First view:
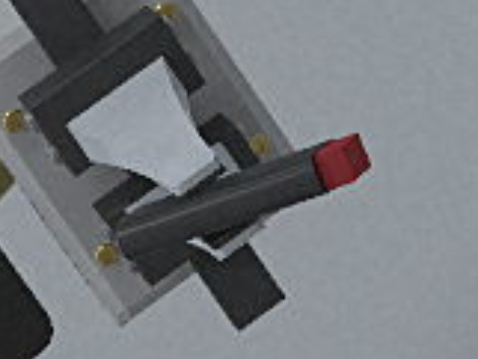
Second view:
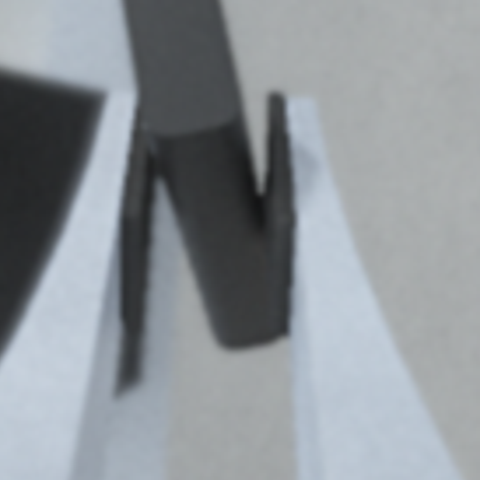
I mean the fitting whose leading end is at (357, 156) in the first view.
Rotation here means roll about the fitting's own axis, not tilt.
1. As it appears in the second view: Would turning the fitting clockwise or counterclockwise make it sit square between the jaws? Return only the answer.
clockwise
